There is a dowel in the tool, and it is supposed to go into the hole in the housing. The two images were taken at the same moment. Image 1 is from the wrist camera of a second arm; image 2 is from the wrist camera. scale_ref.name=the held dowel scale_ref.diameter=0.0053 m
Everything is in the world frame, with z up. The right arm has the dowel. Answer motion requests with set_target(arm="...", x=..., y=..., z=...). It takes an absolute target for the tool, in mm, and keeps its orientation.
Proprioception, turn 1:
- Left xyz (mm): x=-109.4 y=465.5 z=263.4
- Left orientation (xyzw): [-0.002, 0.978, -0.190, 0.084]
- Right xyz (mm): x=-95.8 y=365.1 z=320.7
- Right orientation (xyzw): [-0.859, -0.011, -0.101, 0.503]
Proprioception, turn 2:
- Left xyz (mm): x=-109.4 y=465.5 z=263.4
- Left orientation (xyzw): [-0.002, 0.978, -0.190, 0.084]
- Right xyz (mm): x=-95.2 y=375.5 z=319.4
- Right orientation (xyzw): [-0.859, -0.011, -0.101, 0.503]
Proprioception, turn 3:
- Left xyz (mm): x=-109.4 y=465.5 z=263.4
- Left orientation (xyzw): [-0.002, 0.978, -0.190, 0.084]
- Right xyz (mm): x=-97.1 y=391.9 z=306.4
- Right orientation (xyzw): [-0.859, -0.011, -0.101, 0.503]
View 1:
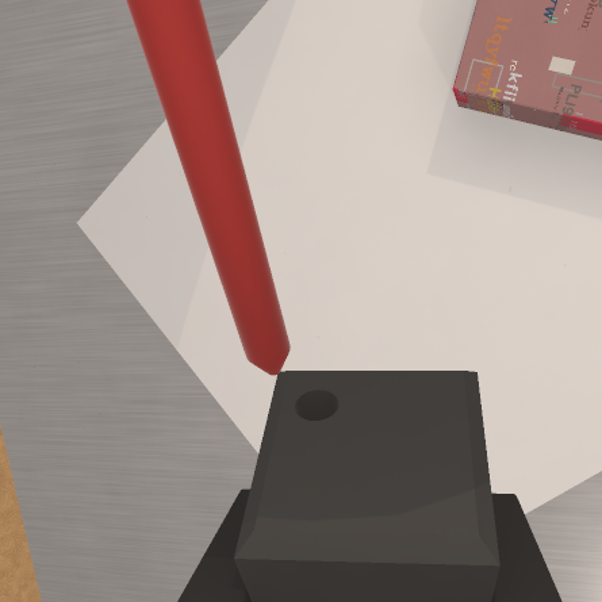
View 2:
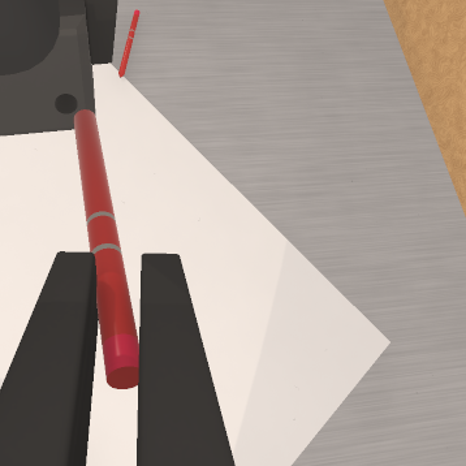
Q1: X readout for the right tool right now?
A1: -97.1 mm
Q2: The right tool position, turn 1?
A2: x=-95.8 y=365.1 z=320.7
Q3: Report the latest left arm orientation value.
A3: [-0.002, 0.978, -0.190, 0.084]
